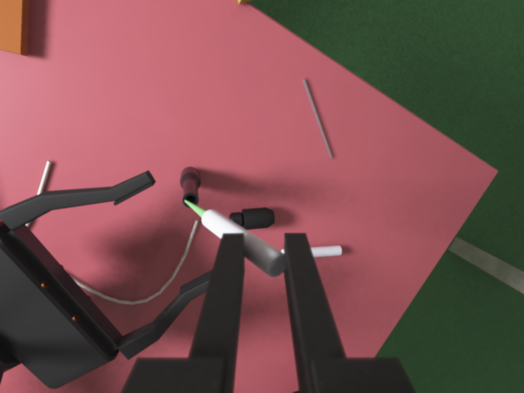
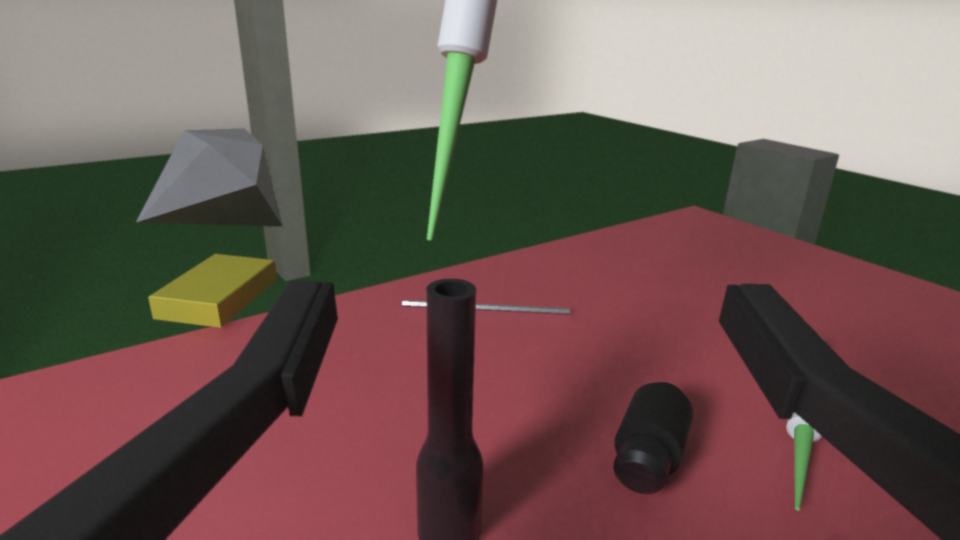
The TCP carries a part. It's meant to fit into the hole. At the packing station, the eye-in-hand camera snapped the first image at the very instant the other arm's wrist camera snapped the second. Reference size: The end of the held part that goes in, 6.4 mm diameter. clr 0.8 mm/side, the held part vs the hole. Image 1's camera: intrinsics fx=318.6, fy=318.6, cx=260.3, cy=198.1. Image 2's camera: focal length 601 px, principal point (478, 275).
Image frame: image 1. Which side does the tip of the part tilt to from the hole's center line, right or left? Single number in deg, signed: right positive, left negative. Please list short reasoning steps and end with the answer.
Tip at (185, 200)
50 mm back along its center line: (216, 222)
If it were straight, that would be at (184, 227)
The difference has a component of 31.9 px right
At about 1.78 px/mm, that's 31.9 / 1.78 = 17.9 mm
Its back end leans asin(17.9 / 50) = 21° that way, so its tip points left
So: -21
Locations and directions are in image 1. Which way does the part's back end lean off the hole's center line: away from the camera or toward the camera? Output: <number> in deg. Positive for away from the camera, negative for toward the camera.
-2
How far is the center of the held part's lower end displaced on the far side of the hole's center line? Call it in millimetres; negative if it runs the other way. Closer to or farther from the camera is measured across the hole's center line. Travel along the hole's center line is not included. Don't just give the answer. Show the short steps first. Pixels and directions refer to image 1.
Image 1: tip at (185, 200), hole at (190, 200)
Image 2: tip at (429, 239), hole at (451, 288)
Let g be the gap along the axis, d the offset away from image 1's camera, and s the offset to the right in image 1
s ≈ -3.7 mm
In image 1 it looks 0.4 mm out along the axis: 0.3 g + 0.95 d + 0.02 s = 0.4
In image 2 it looks 11.2 mm out along the axis: 0.9 g - 0.24 d + 0.36 s = 11.2
Solving: g = 13.0 mm, d = -3.6 mm
So: -3.6
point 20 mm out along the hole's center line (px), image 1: (190, 208)
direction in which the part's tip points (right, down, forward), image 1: [-0.55, -0.24, 0.80]
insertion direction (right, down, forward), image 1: [-0.21, -0.30, 0.93]
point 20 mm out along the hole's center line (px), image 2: (452, 209)
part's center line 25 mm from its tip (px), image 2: (448, 130)
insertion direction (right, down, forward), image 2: [-0.03, 0.91, 0.42]
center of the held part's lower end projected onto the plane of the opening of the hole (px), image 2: (430, 290)
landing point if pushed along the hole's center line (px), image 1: (185, 195)
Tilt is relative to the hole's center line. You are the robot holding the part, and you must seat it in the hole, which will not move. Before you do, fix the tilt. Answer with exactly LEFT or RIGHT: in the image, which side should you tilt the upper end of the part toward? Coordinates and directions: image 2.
LEFT
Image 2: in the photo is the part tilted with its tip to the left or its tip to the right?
left
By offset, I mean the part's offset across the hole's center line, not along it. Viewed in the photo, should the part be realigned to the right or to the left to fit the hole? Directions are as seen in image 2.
Right
